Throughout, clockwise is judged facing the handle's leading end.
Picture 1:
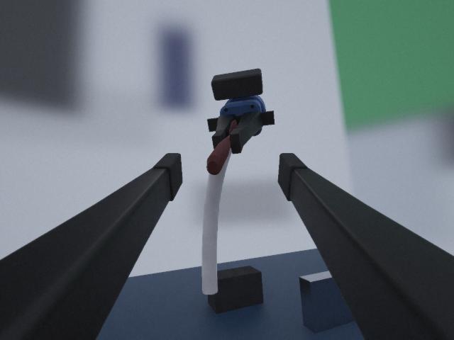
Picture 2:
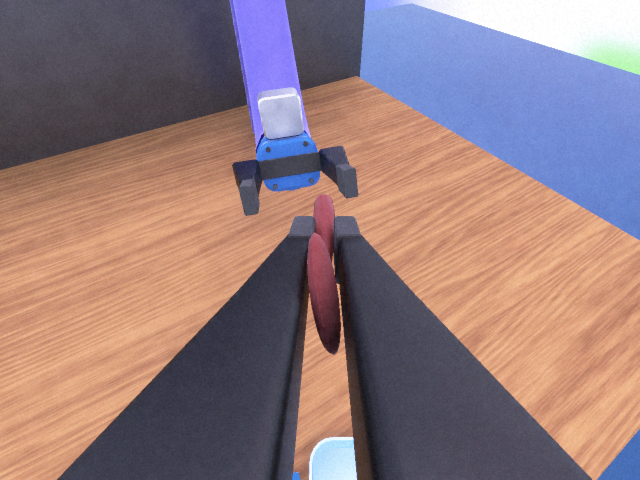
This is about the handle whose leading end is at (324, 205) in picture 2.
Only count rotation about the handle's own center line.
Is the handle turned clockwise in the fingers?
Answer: yes
